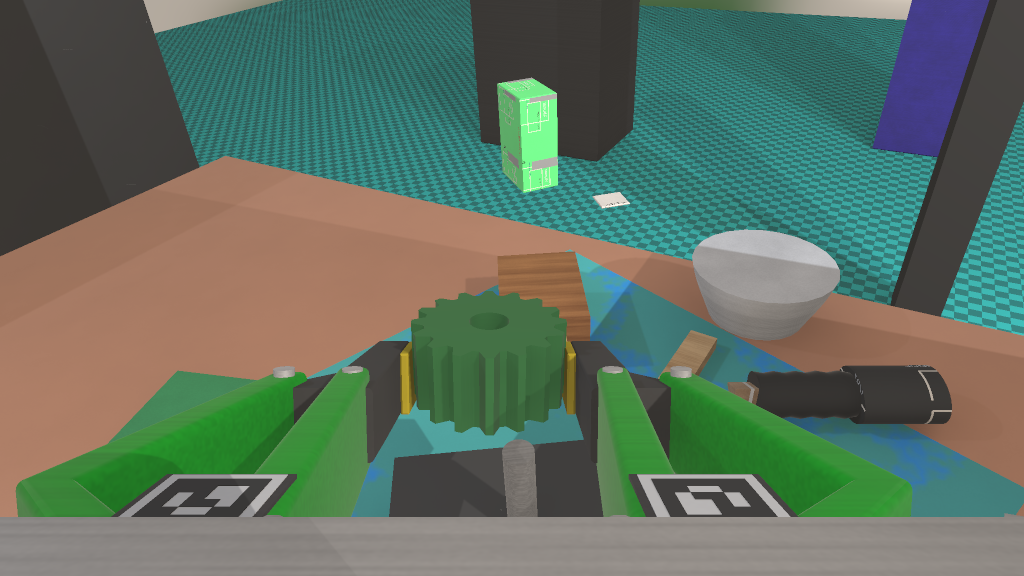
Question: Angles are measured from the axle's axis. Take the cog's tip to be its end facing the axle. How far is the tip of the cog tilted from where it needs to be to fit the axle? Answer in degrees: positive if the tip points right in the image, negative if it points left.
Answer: -4°
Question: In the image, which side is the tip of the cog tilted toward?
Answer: Left
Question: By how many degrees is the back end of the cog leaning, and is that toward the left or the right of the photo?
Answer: 4°, toward the right.
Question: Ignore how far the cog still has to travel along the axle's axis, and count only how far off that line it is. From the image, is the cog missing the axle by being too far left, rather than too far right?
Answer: Yes
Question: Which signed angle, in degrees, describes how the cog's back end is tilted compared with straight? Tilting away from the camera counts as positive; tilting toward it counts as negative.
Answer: +11°
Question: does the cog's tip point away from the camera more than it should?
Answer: no
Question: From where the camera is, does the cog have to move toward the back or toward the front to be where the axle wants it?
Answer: back
